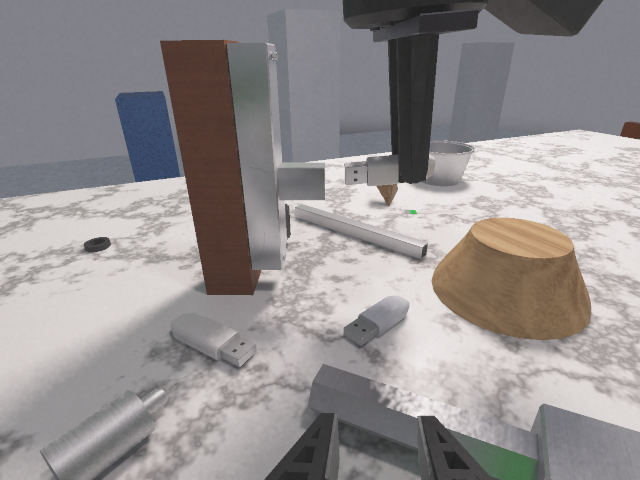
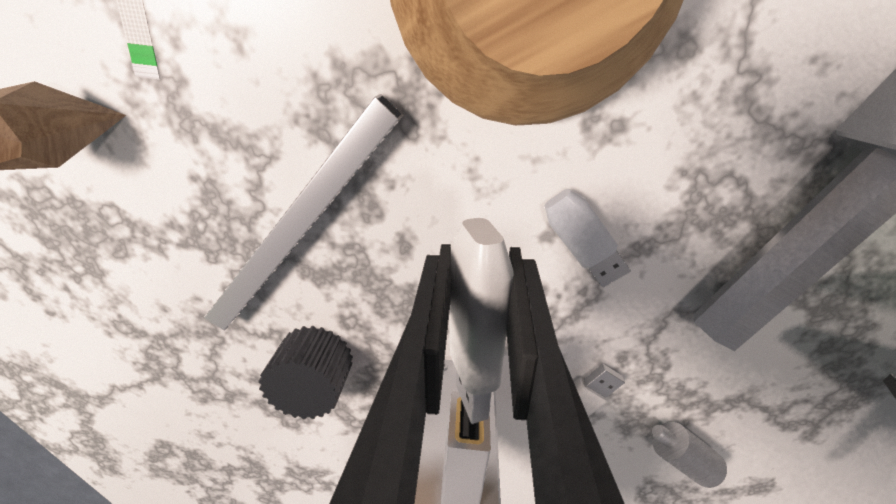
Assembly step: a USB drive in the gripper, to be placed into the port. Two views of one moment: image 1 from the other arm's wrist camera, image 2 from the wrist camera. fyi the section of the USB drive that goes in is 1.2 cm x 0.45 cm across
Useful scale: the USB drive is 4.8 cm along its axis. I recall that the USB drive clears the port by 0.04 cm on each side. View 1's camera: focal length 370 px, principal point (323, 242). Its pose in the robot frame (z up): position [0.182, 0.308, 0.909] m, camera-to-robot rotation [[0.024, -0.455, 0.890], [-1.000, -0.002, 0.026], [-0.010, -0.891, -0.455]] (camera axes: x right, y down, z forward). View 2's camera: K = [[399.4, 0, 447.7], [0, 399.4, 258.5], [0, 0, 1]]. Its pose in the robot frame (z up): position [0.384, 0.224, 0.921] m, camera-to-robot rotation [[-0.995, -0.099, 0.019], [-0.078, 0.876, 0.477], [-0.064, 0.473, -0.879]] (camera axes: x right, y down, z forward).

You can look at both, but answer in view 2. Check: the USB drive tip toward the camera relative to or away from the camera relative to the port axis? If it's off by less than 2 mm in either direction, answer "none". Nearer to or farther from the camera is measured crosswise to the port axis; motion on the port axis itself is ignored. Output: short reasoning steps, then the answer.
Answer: View 2: tip at (471, 401), port at (469, 418)
View 1: tip at (344, 174), port at (324, 181)
Let g be the gap along the axis, d the offset away from view 2's camera, and s the offset to the right in view 2
s ≈ -0.2 mm
In view 2 it looks 4.0 mm out along the axis: 0.65 g + 0.76 d = 4.0
In view 1 it looks 10.7 mm out along the axis: 1.0 g - 0.02 s = 10.7
Solving: g = 10.7 mm, d = -3.9 mm
Answer: Toward

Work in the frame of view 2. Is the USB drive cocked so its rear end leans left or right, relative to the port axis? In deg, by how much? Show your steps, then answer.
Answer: Tip at (471, 401)
30 mm back along its center line: (477, 306)
If it were straight, that would be at (486, 300)
The difference has a component of 8.3 px left
At about 4.83 px/mm, that's 8.3 / 4.83 = 1.7 mm
Its rear end leans asin(1.7 / 30) = 3° that way, so its tip points right
Answer: 3° left

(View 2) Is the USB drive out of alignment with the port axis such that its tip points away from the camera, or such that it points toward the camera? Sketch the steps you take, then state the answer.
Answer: If it were straight, the USB drive would be seen about 42° from end-on
It's seen about 38° from end-on
Its rear end leans 42 - 38 = 4° toward the camera, so its tip points away from the camera
Answer: Away

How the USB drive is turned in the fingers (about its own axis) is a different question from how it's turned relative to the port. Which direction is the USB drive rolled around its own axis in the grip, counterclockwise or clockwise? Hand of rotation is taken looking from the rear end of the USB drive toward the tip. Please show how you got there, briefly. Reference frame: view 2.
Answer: Across its tip, its midline runs from (463, 403) to (480, 399)
Square in the fingers, that would run from (462, 400) to (480, 402)
So it's rolled about 21° counterclockwise
Answer: Counterclockwise

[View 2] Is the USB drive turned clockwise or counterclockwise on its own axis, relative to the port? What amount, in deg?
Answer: 21° counterclockwise

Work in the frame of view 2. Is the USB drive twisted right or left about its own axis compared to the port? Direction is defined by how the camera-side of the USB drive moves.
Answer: Right

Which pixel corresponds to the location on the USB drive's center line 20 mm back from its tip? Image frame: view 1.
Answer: (381, 170)

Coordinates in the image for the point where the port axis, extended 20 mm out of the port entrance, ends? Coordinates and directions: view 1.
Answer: (361, 181)

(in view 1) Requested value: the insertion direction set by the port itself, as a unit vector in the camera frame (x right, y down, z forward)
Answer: [-1.00, 0.00, 0.03]

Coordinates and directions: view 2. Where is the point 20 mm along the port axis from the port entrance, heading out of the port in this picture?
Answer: (478, 362)

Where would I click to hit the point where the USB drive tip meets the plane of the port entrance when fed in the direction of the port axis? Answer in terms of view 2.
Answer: (467, 430)

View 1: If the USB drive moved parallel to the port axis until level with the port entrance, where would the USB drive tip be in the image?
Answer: (324, 174)
